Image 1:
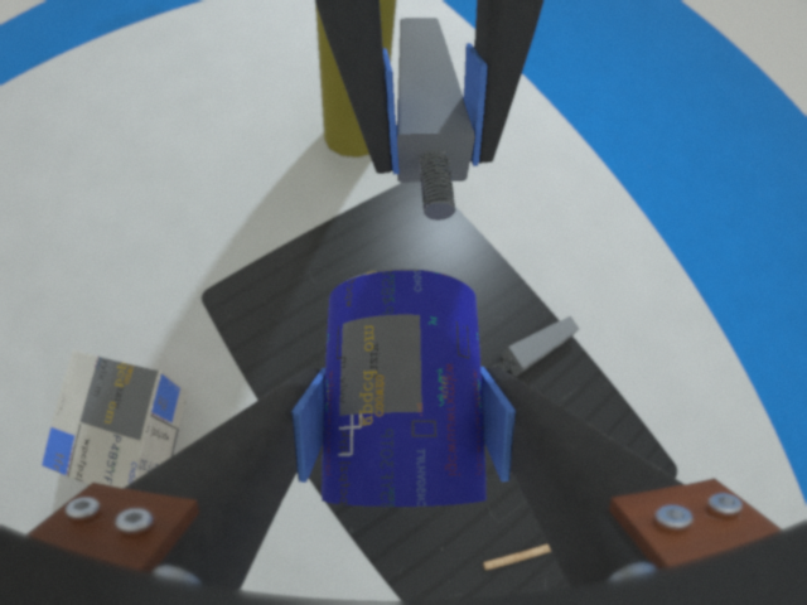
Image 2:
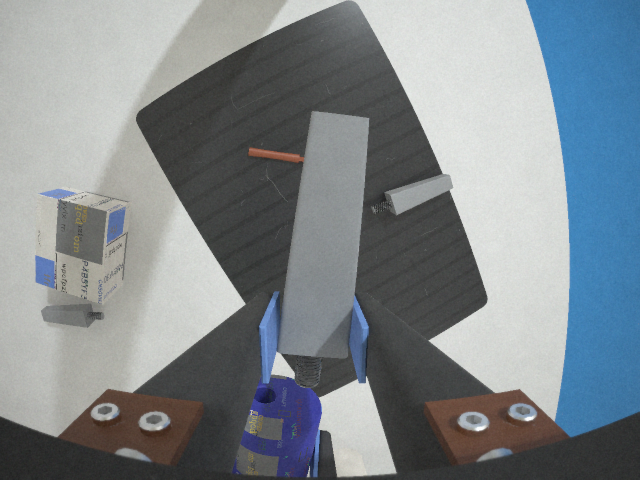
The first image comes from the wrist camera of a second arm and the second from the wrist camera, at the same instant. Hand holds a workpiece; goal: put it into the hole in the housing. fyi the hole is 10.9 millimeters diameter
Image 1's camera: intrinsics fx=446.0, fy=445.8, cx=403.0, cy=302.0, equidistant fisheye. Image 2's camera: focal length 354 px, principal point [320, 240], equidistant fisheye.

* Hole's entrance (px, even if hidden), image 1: [385, 307]
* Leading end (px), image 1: [439, 212]
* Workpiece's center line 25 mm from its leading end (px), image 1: [433, 150]
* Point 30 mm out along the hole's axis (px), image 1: [386, 224]
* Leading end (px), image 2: [306, 380]
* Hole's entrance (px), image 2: [264, 394]
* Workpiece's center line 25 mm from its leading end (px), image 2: [313, 327]
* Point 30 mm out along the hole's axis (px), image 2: [269, 342]
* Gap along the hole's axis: 24 mm
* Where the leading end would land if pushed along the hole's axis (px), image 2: [299, 421]
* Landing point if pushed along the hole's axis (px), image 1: [443, 286]

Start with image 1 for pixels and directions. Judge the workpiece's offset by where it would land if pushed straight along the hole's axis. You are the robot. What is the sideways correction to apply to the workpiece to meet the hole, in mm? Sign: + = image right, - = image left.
-17 mm

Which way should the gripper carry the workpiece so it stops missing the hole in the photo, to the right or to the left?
It should carry it to the left.

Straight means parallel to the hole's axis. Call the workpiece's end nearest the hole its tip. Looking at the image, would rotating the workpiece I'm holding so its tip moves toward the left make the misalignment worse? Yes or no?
No

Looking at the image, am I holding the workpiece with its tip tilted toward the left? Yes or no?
No

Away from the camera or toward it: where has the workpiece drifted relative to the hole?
Toward it

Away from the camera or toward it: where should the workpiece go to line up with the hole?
Away from it

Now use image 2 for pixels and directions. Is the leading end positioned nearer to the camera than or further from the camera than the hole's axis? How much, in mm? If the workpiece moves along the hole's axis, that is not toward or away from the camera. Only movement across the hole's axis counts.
15 mm nearer
